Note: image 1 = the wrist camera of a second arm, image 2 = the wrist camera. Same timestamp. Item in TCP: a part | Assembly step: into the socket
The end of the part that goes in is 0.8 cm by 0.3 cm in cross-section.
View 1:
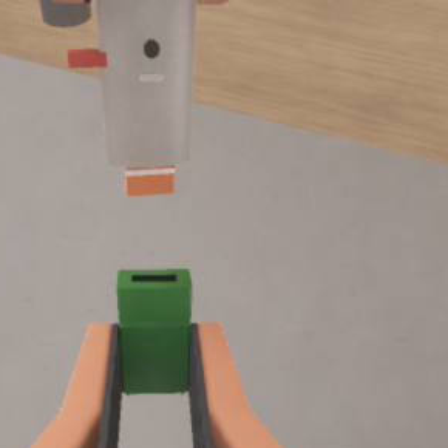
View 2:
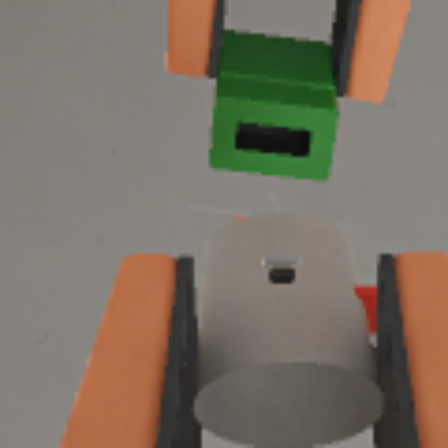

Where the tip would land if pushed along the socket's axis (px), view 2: [274, 171]
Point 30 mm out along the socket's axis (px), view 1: [152, 90]

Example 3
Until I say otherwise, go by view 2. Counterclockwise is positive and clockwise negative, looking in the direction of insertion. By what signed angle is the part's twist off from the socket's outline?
+8°

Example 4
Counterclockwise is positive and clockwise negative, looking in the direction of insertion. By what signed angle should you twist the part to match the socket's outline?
-8°
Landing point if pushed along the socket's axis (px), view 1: [150, 270]
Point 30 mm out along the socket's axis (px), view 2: [276, 271]
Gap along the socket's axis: 14.4 mm

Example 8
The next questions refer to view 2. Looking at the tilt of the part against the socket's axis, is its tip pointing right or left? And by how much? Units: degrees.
Left, 1°
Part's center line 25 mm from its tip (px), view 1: [146, 15]
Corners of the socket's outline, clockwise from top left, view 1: [131, 275], [176, 274], [177, 281], [131, 282]
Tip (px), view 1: [149, 192]
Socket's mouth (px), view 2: [273, 139]
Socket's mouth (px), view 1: [154, 278]
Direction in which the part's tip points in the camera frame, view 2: [-0.04, -0.46, 0.89]

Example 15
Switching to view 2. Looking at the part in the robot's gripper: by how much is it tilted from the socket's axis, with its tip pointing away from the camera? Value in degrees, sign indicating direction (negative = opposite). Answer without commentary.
6
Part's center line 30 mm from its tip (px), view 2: [286, 363]
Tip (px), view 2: [276, 229]

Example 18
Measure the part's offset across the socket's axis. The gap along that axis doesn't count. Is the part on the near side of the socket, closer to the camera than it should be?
No

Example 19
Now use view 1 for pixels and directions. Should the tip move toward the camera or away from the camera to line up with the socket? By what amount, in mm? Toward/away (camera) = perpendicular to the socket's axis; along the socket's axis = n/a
Toward, 3.6 mm

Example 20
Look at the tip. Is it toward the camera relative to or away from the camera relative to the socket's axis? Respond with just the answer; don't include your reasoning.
Away

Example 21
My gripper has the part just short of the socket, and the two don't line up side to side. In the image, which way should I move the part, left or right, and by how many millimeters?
Right, 0.7 mm
